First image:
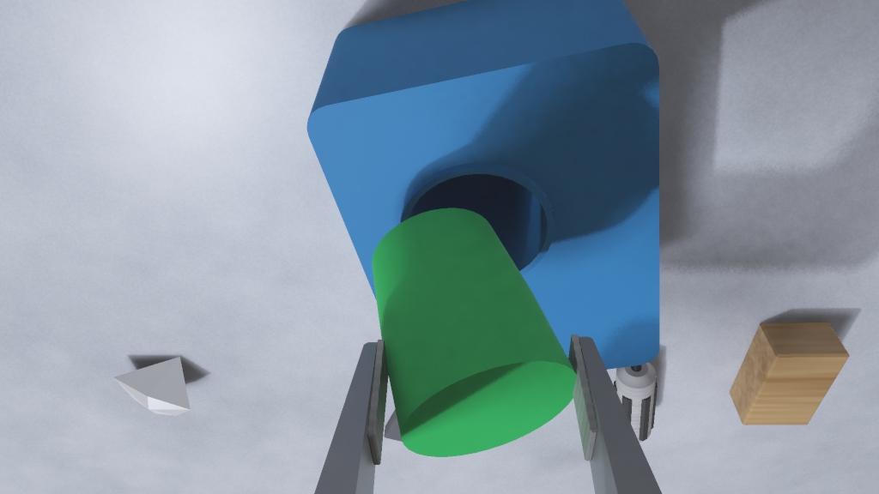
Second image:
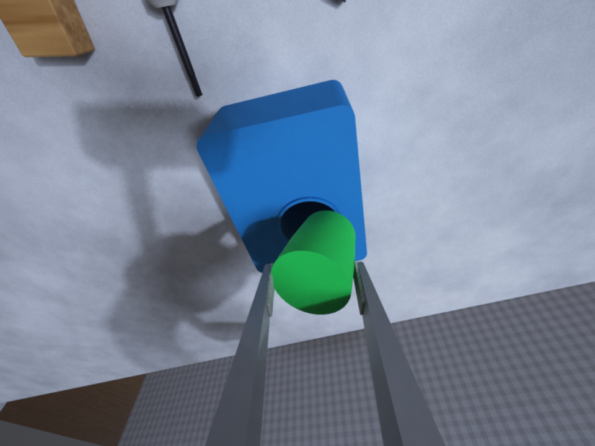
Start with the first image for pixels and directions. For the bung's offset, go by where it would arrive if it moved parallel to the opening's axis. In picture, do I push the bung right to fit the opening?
Yes
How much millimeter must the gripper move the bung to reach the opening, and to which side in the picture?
10.0 mm to the right
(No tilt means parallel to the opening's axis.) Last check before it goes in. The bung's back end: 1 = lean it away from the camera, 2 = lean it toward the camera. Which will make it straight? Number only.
2
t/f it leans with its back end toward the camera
false
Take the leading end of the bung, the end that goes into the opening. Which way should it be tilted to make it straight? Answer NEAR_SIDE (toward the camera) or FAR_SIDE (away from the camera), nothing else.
FAR_SIDE
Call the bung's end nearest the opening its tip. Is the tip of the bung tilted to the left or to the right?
The tip is tilted to the left.
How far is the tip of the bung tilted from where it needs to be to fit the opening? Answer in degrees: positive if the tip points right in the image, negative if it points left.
-16°
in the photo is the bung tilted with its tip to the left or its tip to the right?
left
